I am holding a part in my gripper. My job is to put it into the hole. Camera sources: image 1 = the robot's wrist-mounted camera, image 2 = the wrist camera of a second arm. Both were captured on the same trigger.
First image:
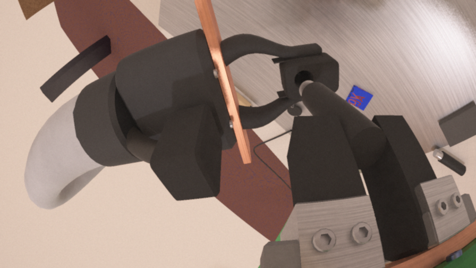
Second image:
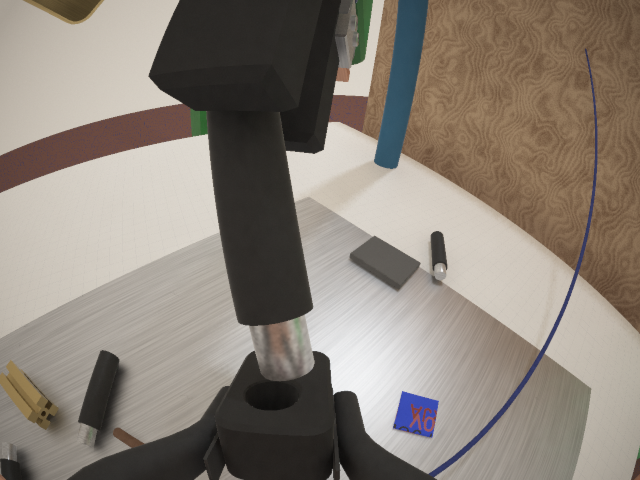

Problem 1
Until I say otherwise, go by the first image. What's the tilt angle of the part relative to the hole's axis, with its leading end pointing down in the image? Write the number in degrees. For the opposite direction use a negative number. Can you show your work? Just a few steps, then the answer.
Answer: Leading end at (308, 89)
50 mm back along its center line: (348, 129)
If it were straight, that would be at (341, 149)
The difference has a component of 20.7 px up in the image
At about 2.32 px/mm, that's 20.7 / 2.32 = 8.9 mm
Its rear end leans asin(8.9 / 50) = 10° that way, so its leading end points down in the image
Final answer: 10
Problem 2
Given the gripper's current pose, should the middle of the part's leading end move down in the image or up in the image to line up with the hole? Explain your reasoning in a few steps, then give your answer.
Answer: Leading end at (308, 89), hole at (304, 79)
Gap along the axis ≈ 6.2 mm
Pushed straight in, it lands at (305, 85)
Its miss has a component of 5.3 px down in the image
Scale that way ≈ 1.56 px/mm
Offset = 5.3 / 1.56 = 3.4 mm
Final answer: Up
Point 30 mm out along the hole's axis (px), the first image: (320, 105)
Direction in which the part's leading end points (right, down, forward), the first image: [0.03, -0.47, 0.88]
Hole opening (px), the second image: (271, 393)
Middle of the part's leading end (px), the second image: (287, 368)
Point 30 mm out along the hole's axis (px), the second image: (264, 251)
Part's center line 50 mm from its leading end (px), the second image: (243, 122)
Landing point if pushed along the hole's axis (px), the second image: (289, 393)
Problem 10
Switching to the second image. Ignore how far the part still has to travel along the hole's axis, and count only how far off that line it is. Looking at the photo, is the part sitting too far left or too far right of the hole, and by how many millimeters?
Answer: Too far right, 3.6 mm
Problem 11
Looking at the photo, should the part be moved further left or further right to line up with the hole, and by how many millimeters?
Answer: Further left, 3.6 mm
